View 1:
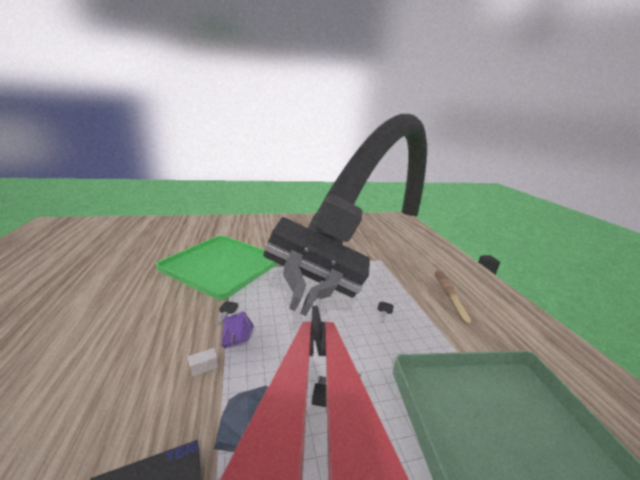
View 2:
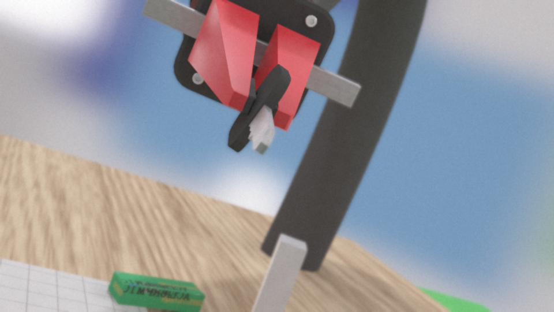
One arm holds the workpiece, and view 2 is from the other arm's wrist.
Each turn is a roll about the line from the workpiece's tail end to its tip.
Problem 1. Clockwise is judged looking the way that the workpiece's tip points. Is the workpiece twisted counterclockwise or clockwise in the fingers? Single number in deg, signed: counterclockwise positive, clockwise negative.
12
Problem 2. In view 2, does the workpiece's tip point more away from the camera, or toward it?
Toward
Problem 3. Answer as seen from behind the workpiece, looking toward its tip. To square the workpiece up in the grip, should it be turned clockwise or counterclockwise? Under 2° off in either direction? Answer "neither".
Clockwise
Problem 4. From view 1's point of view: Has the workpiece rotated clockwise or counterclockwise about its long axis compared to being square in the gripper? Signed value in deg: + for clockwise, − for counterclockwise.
-12
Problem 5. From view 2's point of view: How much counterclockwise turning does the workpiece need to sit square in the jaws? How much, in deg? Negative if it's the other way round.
12
